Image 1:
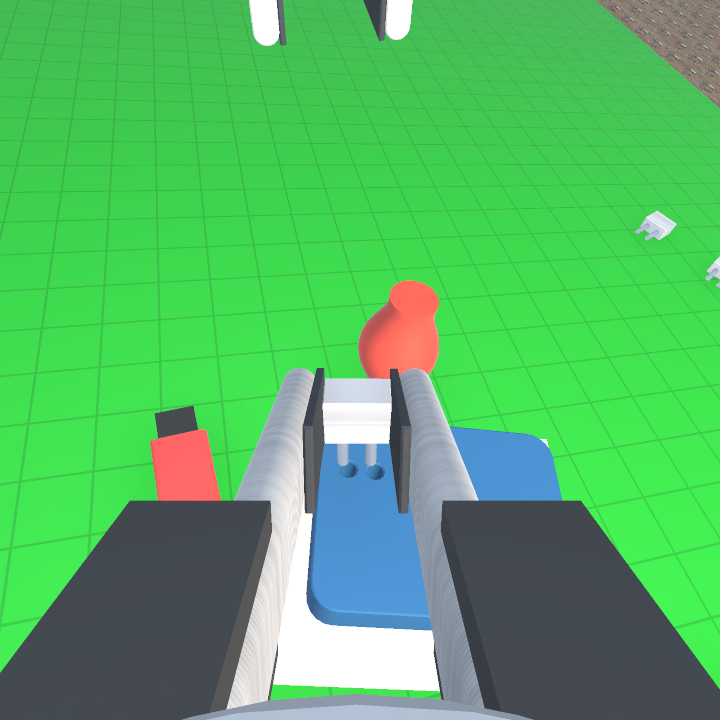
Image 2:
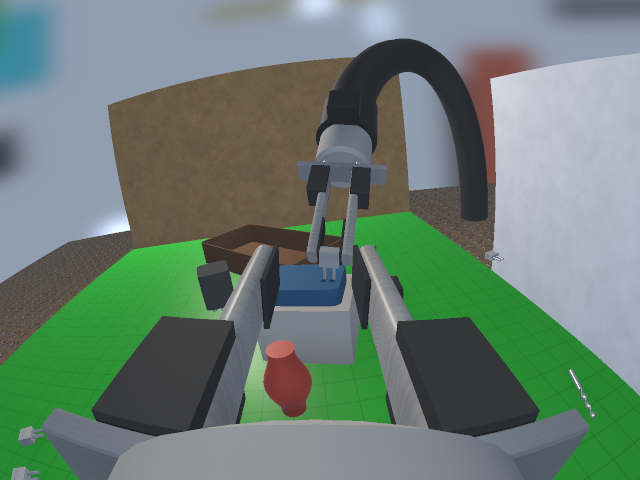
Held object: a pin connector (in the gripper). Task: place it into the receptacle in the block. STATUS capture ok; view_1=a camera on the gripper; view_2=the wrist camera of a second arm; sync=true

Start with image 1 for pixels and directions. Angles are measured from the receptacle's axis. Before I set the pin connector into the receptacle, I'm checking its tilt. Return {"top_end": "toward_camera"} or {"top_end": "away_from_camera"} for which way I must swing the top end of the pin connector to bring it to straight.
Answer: {"top_end": "toward_camera"}
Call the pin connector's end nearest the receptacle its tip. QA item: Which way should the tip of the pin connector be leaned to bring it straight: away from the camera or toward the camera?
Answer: The tip should be leaned 6.5° away from the camera.
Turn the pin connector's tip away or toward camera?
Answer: away
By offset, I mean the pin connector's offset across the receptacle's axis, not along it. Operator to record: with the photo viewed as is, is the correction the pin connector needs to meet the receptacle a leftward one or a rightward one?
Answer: Rightward
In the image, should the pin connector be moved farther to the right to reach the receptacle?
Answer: Yes
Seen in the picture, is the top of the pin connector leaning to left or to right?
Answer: left
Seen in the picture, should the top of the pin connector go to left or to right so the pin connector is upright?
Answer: right
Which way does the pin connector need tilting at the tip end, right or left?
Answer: Left
